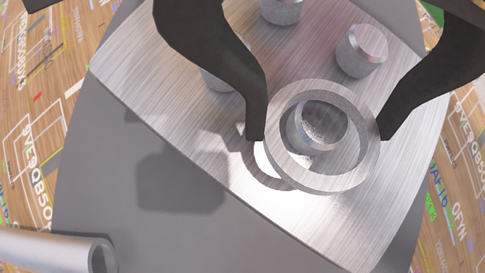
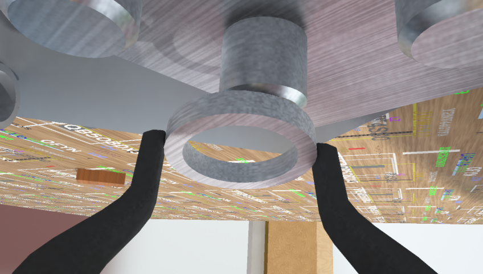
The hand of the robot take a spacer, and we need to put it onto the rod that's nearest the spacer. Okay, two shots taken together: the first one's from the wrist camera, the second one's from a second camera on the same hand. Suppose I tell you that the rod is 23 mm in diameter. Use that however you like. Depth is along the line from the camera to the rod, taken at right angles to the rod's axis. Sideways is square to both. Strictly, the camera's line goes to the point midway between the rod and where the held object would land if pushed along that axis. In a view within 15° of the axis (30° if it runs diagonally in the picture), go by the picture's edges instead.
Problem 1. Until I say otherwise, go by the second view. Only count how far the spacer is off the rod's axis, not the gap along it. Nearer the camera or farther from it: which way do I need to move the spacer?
Nearer the camera.
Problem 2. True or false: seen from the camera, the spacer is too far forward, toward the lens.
False
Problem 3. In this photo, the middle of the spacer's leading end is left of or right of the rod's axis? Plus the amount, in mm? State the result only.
Left, 5.3 mm
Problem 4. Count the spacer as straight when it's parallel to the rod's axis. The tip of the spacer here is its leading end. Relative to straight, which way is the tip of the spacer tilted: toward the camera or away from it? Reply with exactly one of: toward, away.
away
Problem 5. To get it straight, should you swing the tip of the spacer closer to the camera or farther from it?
closer
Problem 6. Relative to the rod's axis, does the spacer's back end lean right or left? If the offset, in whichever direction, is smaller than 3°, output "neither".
neither
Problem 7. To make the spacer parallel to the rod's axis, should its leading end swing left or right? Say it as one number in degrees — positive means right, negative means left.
1
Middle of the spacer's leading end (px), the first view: (320, 137)
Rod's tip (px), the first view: (325, 119)
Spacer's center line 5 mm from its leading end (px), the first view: (324, 130)
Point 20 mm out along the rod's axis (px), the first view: (348, 102)
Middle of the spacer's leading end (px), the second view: (240, 136)
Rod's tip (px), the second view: (262, 109)
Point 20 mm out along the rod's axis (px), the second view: (259, 186)
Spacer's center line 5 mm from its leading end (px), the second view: (240, 152)
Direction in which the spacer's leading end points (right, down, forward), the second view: [0.03, -0.85, 0.53]
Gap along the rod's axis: 5.3 mm
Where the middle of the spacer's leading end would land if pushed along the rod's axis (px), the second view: (241, 118)
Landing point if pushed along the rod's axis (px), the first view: (315, 139)
